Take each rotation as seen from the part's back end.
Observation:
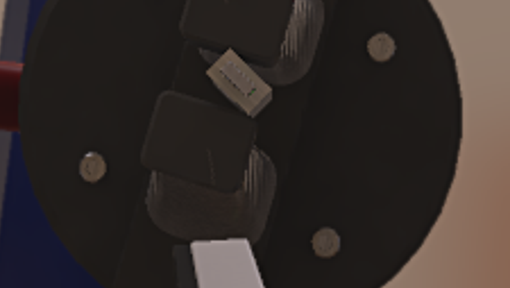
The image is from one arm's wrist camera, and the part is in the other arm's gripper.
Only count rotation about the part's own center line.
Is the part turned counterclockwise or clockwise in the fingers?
counterclockwise
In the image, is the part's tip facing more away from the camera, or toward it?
toward
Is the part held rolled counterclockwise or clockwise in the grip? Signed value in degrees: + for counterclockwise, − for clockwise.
28
